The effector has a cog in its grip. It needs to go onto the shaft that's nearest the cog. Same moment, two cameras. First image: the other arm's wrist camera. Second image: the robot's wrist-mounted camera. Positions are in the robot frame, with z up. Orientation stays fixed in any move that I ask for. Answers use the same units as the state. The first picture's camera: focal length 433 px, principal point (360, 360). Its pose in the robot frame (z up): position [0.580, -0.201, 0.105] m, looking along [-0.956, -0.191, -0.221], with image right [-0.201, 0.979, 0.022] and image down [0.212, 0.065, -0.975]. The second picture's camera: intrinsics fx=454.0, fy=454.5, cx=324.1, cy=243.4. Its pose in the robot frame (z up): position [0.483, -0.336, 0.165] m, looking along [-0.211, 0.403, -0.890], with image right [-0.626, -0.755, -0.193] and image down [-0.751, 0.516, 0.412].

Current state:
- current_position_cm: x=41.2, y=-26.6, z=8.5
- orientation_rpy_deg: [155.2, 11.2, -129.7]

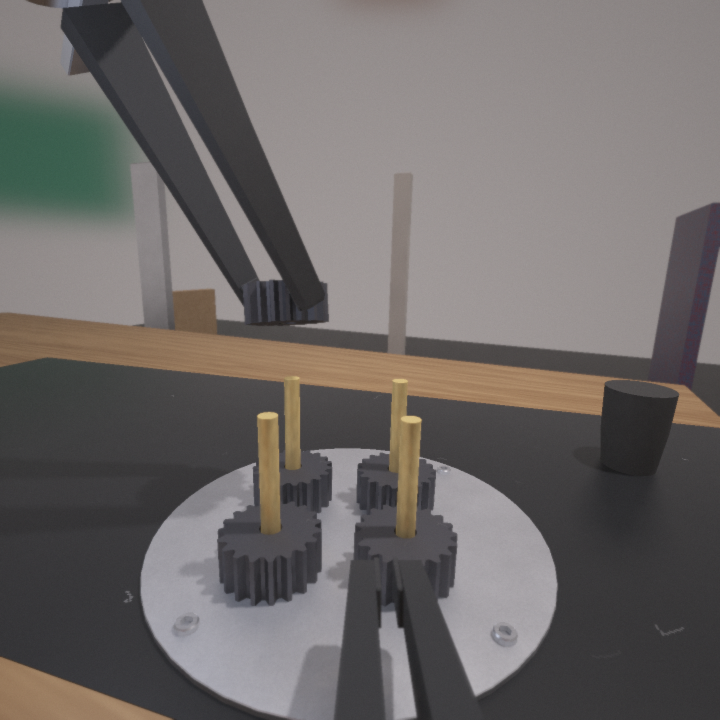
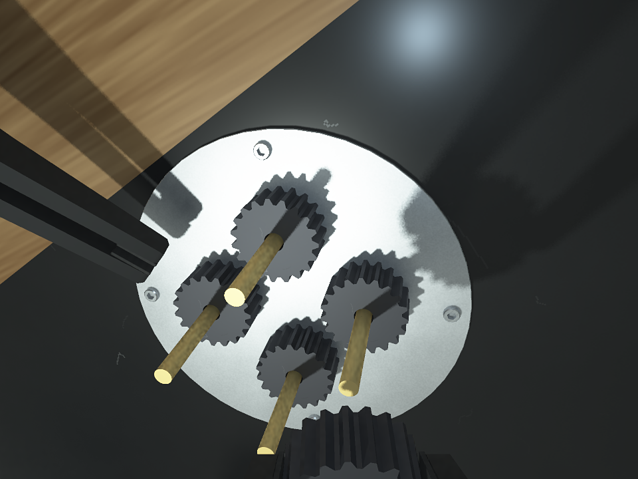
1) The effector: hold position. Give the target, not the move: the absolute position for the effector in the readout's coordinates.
x=41.2, y=-26.6, z=8.5
